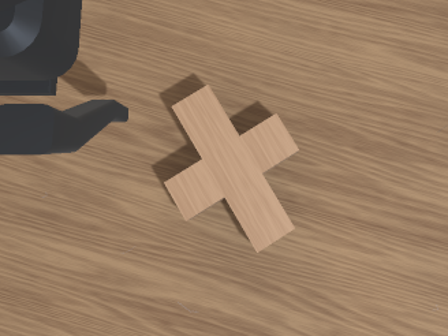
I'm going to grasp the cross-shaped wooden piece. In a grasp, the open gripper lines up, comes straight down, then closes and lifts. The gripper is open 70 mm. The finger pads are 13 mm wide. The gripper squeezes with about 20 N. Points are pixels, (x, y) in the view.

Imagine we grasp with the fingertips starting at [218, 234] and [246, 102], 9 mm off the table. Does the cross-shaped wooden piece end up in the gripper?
Yes.
